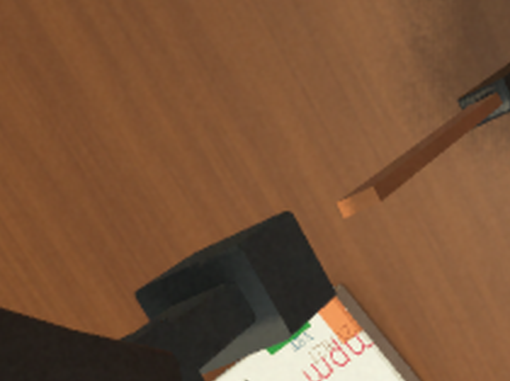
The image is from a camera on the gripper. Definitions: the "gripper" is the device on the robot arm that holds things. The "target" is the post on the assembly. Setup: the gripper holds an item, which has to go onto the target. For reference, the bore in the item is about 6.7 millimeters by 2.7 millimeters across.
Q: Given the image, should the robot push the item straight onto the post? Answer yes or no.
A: Yes. It's lined up and straight, so guide it straight on.
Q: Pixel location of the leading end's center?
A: [264, 274]
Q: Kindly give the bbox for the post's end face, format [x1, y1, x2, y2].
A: [336, 186, 381, 218]
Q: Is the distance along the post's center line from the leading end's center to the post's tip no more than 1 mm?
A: No
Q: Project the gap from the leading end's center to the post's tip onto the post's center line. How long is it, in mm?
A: 29 mm
